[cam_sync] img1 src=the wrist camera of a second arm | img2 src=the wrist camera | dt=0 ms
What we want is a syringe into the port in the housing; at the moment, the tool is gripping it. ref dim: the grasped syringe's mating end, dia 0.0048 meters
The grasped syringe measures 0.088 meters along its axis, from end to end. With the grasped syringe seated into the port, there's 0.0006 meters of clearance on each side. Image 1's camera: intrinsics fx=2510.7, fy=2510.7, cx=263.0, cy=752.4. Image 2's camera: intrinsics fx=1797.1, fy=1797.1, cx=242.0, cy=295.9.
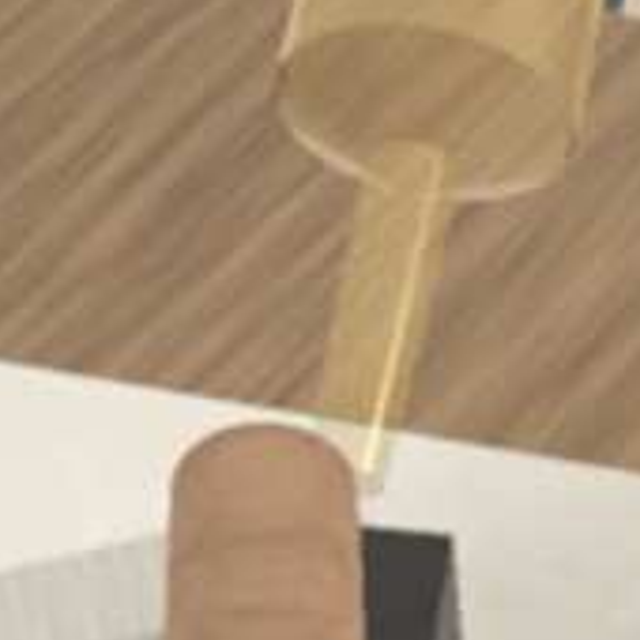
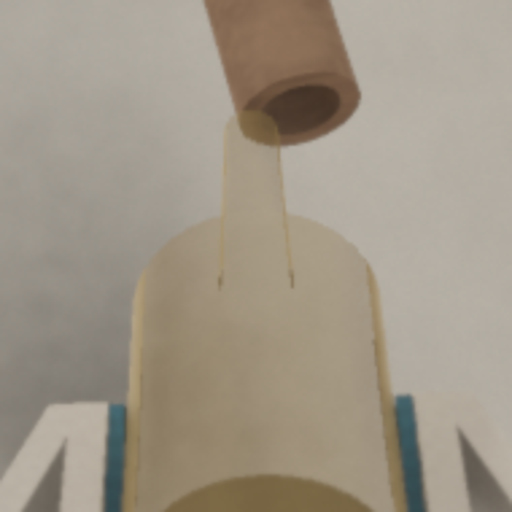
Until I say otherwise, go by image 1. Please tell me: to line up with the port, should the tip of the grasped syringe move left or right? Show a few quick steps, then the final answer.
Tip at [343, 481], port at [263, 493]
Gap along the axis ≈ 1.0 mm
Pushed straight in, it lands at [344, 495]
Its miss has a component of 80.8 px right
Scale that way ≈ 21.06 px/mm
Offset = 80.8 / 21.06 = 3.8 mm
Answer: left

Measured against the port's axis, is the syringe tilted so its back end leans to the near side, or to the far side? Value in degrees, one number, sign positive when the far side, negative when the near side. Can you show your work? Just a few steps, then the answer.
Tip at [343, 481]
20 mm back along its center line: [422, 123]
If it were straight, that would be at [335, 228]
The difference has a component of 128.1 px to the near side
At about 16.25 px/mm, that's 128.1 / 16.25 = 7.9 mm
Its back end leans asin(7.9 / 20) = 23° that way, so its tip points to the far side
Answer: -23

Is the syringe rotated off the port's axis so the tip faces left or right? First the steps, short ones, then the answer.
Tip at [343, 481]
20 mm back along its center line: [422, 123]
If it were straight, that would be at [335, 228]
The difference has a component of 84.2 px right
At about 19.38 px/mm, that's 84.2 / 19.38 = 4.3 mm
Its back end leans asin(4.3 / 20) = 12° that way, so its tip points left
Answer: left
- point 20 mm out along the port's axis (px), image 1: [263, 238]
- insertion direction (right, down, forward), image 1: [0.00, 0.74, -0.67]
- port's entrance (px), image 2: [300, 110]
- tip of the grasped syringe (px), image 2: [251, 132]
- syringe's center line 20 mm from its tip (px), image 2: [257, 308]
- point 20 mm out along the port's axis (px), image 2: [375, 354]
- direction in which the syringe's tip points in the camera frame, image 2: [-0.02, -0.62, 0.79]
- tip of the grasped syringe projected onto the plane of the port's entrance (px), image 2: [247, 121]
